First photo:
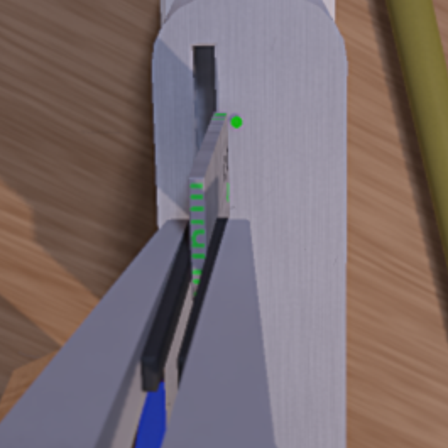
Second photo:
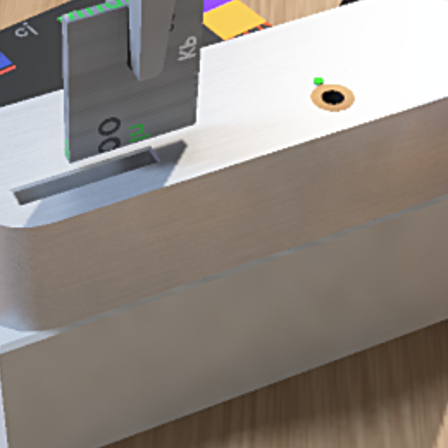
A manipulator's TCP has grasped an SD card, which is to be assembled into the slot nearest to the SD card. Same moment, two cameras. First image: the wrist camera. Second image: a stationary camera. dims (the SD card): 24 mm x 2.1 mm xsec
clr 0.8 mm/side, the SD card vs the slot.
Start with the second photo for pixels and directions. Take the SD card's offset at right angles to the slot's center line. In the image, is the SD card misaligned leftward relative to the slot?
No

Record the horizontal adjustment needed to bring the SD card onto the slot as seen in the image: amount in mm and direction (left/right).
8.0 mm left

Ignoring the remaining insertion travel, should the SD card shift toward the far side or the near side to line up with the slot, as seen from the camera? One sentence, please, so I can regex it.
It should shift toward the near side.

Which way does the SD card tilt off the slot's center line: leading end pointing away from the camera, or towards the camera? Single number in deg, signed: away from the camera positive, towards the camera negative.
4.3

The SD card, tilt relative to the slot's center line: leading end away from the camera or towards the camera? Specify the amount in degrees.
away, 4.3°

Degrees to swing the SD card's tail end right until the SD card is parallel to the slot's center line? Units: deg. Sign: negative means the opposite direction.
-1.7

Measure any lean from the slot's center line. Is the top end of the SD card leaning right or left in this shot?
Right.
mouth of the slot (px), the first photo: (205, 122)
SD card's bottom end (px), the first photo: (222, 182)
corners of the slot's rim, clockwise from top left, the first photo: (192, 46), (214, 45), (218, 195), (196, 196)
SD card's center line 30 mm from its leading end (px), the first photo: (200, 257)
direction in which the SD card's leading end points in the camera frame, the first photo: [0.02, -0.22, 0.97]
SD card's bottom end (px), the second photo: (130, 140)
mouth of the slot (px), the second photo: (85, 175)
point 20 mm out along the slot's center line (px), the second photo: (81, 84)
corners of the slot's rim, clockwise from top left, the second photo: (12, 190), (148, 147), (157, 160), (20, 203)
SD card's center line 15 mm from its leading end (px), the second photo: (132, 77)
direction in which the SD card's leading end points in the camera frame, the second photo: [0.00, 0.69, 0.72]
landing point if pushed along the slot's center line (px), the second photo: (131, 150)
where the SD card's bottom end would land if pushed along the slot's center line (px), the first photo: (223, 178)

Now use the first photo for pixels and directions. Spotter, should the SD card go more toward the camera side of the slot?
Yes

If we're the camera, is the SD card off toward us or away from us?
away from us
